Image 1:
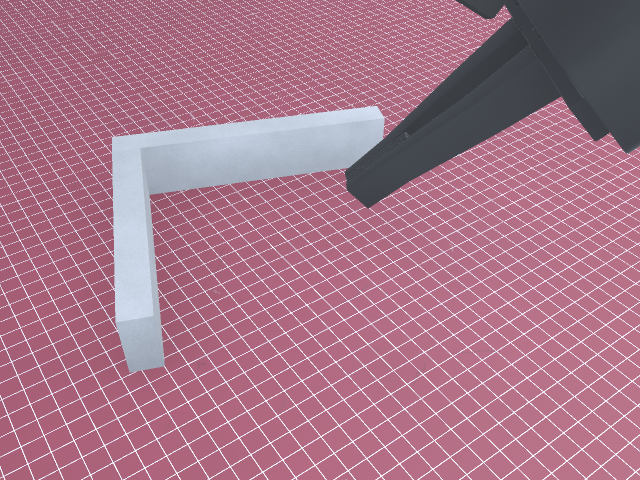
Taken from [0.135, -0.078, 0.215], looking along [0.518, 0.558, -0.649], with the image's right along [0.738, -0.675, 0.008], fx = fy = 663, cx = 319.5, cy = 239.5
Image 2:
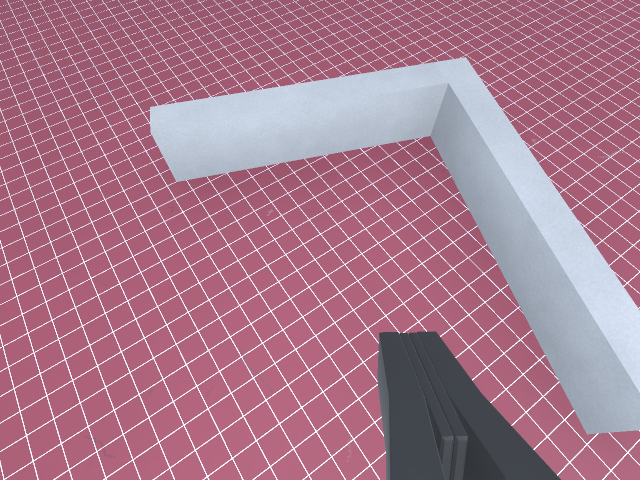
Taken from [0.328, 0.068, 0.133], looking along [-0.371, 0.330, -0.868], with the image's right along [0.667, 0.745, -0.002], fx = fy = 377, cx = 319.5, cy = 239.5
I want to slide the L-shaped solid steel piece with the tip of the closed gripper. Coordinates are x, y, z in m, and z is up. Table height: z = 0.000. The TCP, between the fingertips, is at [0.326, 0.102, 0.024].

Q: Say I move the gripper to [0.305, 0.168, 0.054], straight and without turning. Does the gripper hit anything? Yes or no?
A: No
